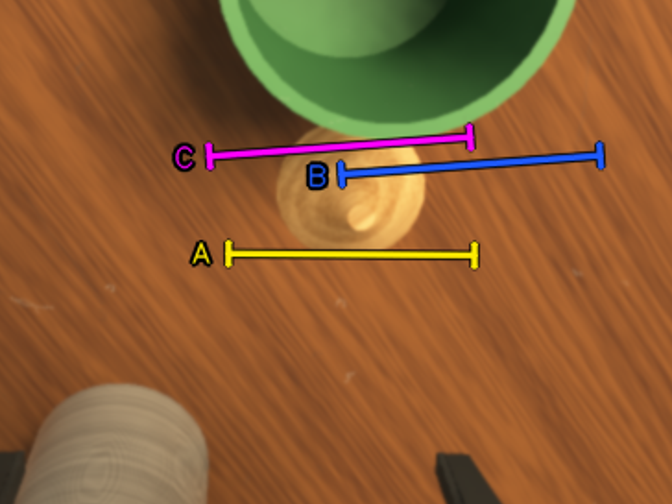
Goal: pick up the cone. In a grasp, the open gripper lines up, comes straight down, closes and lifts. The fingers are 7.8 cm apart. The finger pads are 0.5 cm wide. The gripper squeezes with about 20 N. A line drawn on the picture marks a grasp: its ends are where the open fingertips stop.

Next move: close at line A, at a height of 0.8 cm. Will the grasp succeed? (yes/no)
no
